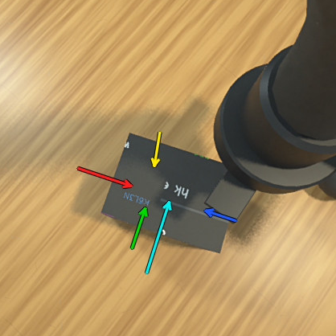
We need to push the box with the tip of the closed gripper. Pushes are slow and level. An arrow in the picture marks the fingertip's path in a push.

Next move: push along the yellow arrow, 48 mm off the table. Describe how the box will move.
It slides, and turns counterclockwise by about 15° (seen from above).
